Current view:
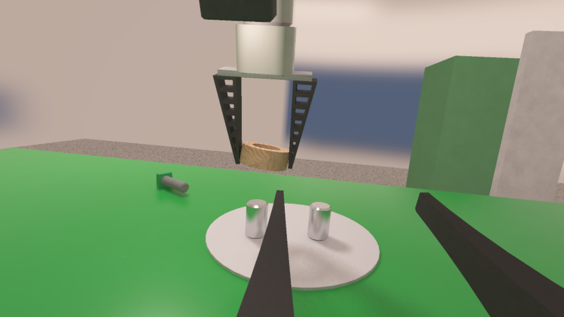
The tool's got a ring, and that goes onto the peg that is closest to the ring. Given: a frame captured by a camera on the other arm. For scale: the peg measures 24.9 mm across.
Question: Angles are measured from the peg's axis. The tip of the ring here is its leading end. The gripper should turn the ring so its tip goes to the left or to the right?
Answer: So the tip goes to the right.

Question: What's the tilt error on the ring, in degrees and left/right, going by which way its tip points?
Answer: 7° left

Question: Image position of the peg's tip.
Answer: (257, 202)

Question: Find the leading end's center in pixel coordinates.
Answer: (263, 164)

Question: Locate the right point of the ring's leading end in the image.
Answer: (286, 168)

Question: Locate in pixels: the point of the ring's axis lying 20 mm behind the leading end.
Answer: (266, 147)

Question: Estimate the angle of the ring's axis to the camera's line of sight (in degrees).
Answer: 79°

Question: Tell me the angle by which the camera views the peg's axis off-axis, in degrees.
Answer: 70°

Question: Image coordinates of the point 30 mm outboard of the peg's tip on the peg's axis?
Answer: (258, 176)

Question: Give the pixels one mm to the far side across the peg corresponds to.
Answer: 0.3

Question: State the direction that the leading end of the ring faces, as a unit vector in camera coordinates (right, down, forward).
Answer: [-0.19, 0.97, 0.16]

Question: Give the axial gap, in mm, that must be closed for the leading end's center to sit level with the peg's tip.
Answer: 44 mm

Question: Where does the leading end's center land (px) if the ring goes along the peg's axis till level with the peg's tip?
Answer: (261, 202)

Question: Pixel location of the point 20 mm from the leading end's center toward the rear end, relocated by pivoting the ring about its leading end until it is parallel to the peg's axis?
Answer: (264, 146)
